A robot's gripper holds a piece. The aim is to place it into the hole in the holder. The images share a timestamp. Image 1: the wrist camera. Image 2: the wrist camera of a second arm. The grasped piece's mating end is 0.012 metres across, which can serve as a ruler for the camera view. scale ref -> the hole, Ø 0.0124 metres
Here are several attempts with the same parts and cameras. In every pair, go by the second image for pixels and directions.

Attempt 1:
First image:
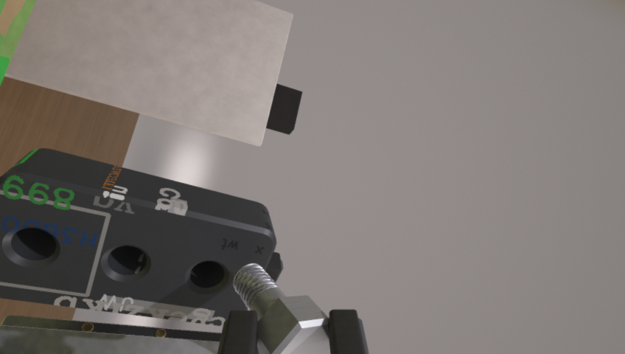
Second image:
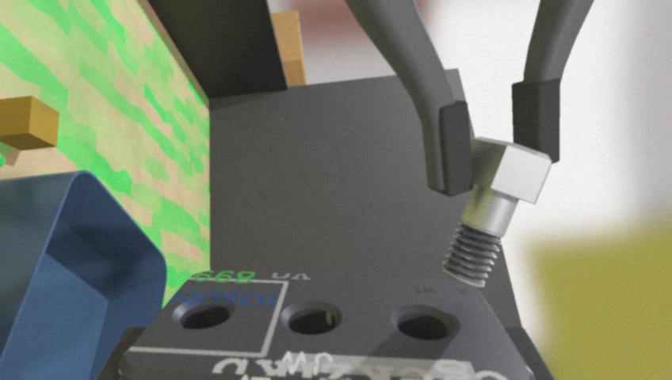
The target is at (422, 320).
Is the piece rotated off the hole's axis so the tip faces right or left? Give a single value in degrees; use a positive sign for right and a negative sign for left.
-15
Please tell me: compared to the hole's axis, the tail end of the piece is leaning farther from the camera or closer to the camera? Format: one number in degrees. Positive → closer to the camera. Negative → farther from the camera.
-13
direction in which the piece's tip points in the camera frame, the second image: [-0.33, 0.94, 0.10]

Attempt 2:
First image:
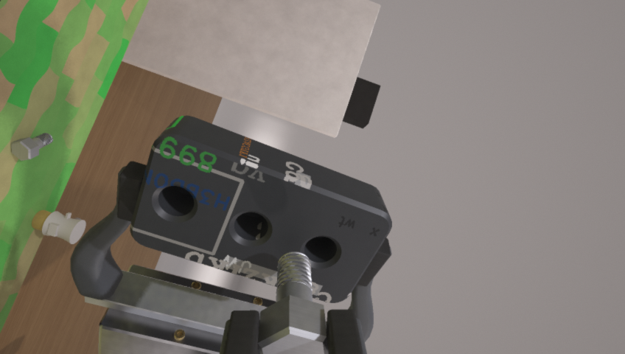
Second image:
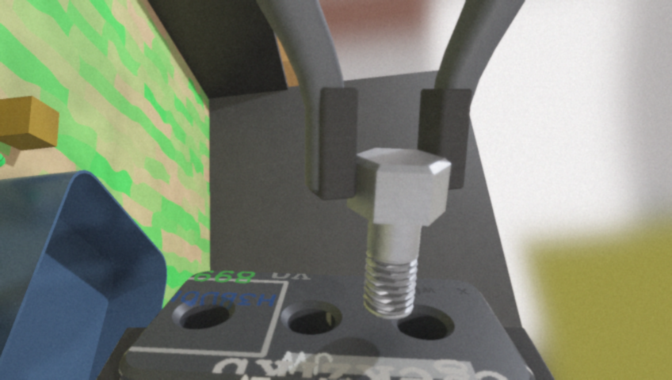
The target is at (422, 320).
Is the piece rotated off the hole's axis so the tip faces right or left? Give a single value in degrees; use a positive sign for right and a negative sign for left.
-1
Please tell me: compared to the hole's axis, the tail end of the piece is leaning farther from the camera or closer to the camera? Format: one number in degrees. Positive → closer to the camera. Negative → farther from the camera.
2
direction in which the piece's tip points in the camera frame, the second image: [-0.03, 0.96, 0.28]

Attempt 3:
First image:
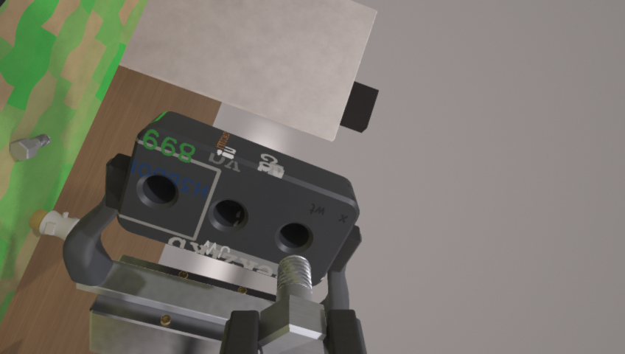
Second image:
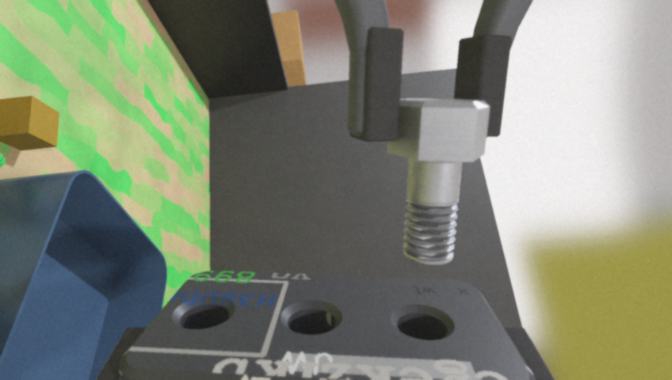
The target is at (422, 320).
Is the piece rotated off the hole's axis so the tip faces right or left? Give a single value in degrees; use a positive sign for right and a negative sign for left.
0
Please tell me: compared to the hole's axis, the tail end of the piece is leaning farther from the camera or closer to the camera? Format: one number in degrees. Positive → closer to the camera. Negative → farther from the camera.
0
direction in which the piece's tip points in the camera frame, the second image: [-0.01, 0.97, 0.24]

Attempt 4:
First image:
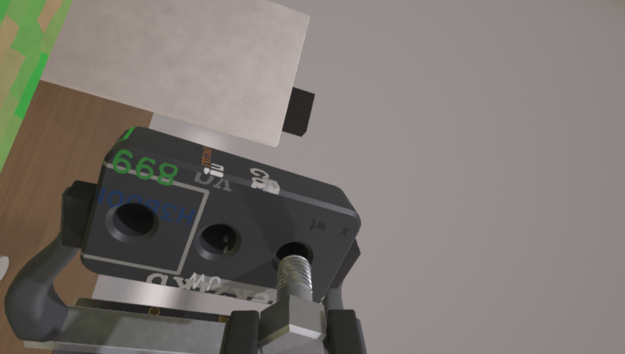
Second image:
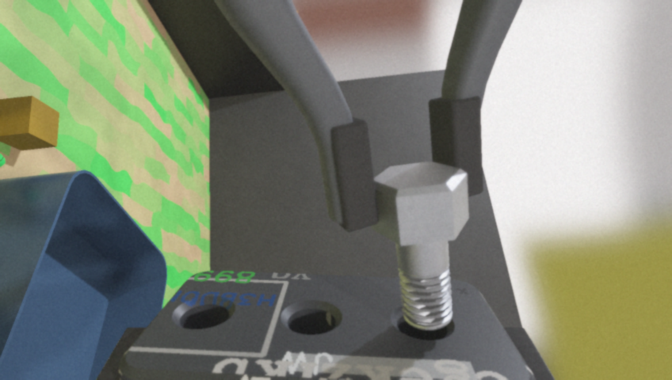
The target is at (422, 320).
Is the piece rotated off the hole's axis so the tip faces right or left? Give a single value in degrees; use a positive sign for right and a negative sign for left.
8
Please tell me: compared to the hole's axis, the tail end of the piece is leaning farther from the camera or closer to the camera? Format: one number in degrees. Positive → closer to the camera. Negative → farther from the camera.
7
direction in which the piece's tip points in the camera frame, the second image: [0.15, 0.94, 0.31]

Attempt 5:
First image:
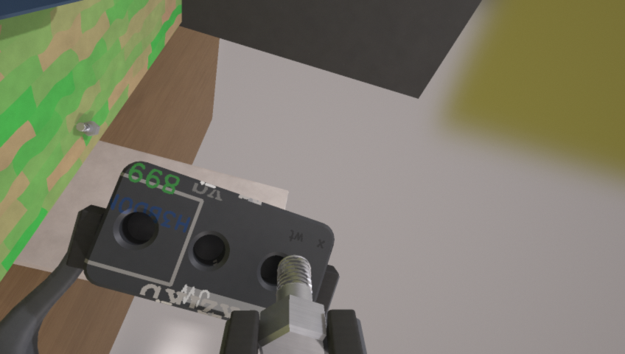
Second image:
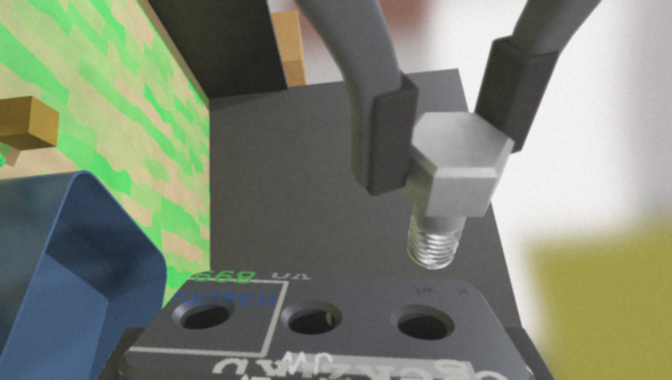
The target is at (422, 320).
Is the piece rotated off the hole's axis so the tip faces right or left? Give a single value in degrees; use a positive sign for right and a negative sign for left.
-5
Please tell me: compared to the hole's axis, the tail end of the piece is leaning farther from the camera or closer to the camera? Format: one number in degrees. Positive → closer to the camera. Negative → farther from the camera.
31
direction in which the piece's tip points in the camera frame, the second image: [0.05, 0.70, 0.71]

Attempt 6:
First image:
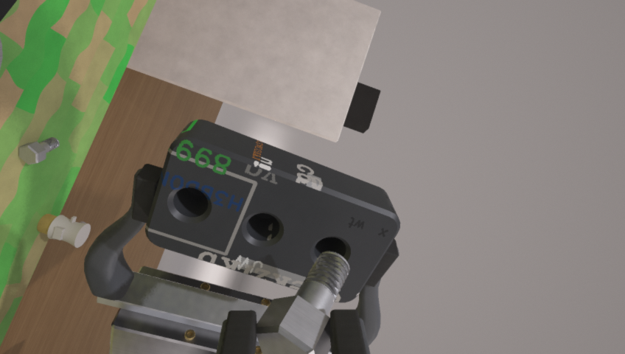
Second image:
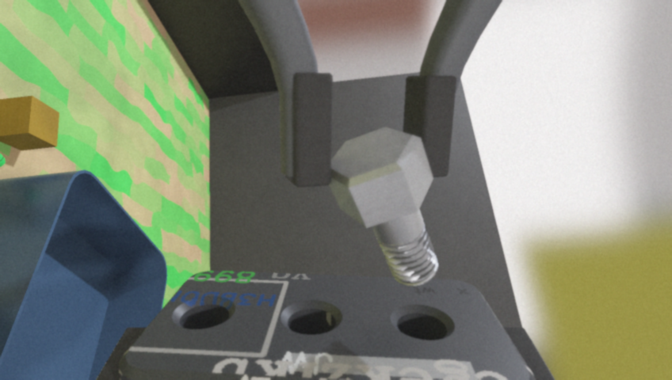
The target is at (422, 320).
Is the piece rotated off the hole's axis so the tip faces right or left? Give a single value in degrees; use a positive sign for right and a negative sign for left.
18
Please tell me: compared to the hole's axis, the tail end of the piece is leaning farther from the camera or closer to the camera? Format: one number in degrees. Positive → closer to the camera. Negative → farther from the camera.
24
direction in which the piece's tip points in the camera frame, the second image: [0.38, 0.78, 0.49]
